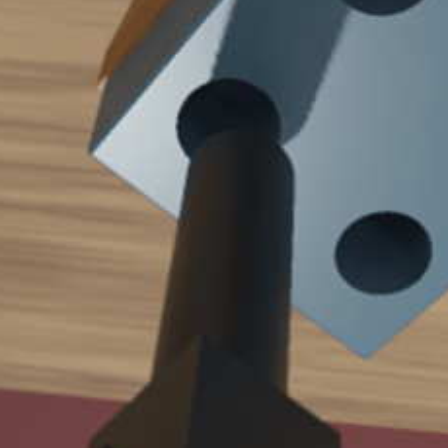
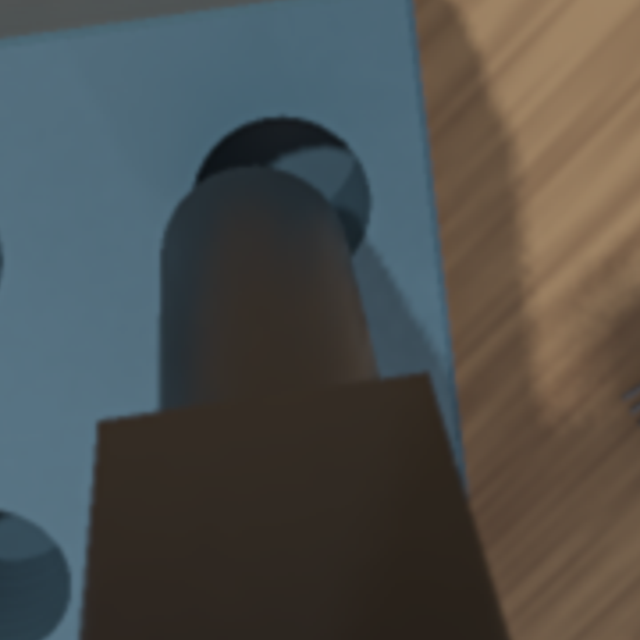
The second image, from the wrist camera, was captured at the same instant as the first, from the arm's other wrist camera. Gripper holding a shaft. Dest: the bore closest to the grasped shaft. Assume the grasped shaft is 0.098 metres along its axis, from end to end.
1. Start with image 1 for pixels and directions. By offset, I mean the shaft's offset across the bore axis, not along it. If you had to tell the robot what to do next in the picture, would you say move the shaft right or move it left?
I'd say move it left.

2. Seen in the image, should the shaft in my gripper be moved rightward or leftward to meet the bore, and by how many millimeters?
Leftward, 2.3 mm

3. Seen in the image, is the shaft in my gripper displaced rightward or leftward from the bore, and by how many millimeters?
Rightward, 2.3 mm

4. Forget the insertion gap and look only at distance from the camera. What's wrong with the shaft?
Too far from the camera.

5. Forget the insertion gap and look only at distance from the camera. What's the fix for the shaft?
Move it toward the camera.

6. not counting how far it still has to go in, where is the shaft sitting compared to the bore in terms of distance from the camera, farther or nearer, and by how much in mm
farther, 1.4 mm

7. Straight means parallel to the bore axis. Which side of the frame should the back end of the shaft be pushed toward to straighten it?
Right

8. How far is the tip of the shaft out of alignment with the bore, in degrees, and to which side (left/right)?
2 degrees, right

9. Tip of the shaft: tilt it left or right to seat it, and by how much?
Left by 2°
